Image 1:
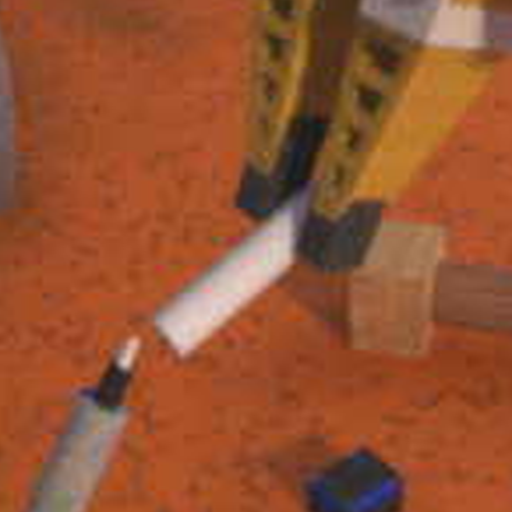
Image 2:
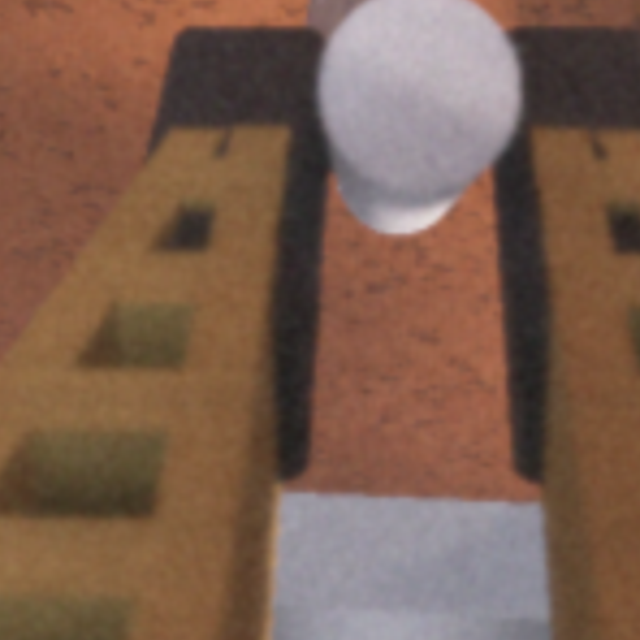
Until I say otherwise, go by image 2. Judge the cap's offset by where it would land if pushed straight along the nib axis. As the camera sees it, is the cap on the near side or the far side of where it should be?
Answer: the near side

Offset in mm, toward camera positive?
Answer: 4.0 mm

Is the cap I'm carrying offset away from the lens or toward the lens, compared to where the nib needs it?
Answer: It's offset toward the lens.

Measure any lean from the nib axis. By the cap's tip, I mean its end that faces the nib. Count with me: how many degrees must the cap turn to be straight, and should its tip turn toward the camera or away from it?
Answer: 34.5 degrees, toward the camera.

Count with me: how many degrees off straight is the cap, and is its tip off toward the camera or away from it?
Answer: 34.5 degrees, away from the camera.

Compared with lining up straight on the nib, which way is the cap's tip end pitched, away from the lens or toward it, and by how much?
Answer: Away from the lens, 34.5°

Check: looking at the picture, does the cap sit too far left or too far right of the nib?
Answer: Too far right
